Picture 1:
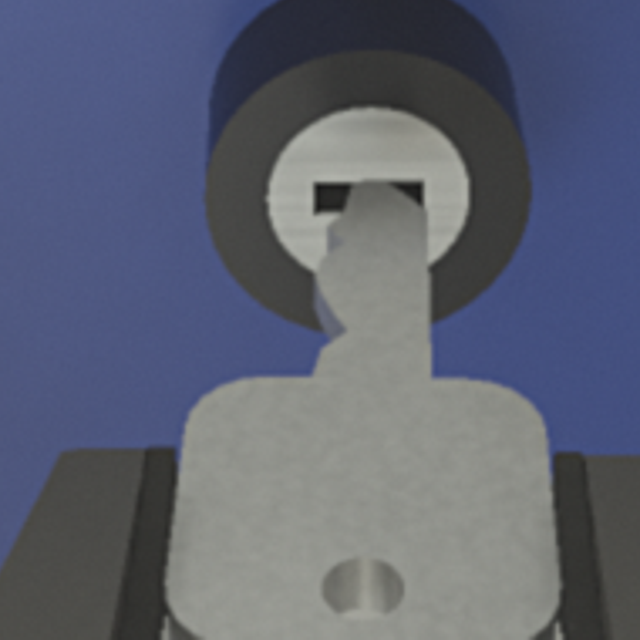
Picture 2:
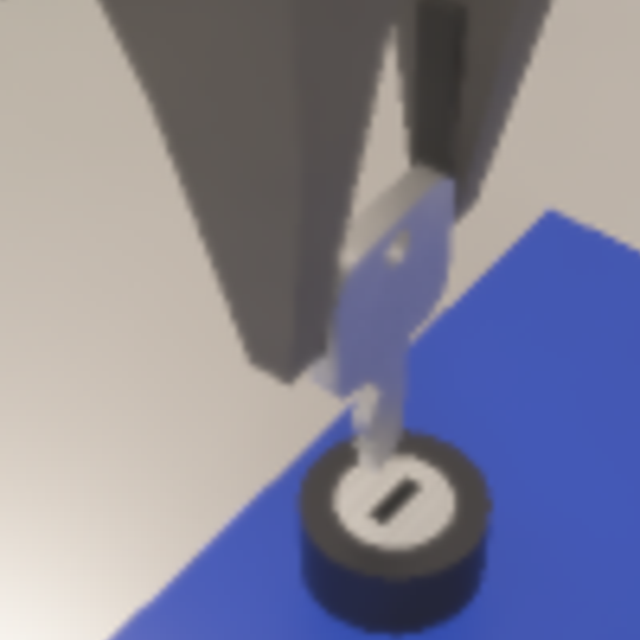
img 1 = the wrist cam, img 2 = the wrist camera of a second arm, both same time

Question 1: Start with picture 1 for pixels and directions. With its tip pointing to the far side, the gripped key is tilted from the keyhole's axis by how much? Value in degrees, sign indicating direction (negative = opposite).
-3
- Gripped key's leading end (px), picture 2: [374, 463]
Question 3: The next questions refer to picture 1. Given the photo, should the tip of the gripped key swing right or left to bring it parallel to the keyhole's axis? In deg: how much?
3° left
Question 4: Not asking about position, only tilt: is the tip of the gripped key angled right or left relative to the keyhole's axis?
Right
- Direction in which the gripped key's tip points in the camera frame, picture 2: [0.03, 0.64, 0.77]
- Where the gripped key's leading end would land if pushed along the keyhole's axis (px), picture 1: [367, 158]
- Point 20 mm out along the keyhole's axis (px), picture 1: [382, 389]
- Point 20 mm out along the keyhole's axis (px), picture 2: [400, 374]
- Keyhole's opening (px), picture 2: [395, 501]
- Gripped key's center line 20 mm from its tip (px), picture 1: [366, 413]
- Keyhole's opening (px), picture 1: [368, 197]
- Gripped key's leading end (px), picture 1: [369, 196]
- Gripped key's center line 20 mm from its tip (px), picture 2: [380, 342]
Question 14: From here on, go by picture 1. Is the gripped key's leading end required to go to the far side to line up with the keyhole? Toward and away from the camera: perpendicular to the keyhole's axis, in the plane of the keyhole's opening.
Yes
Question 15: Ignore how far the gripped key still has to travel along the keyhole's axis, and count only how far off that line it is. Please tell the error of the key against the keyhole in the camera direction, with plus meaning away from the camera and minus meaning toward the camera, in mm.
-2.8 mm
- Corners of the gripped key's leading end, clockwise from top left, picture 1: [353, 181], [387, 182], [386, 212], [352, 211]
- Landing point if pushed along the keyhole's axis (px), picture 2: [373, 490]
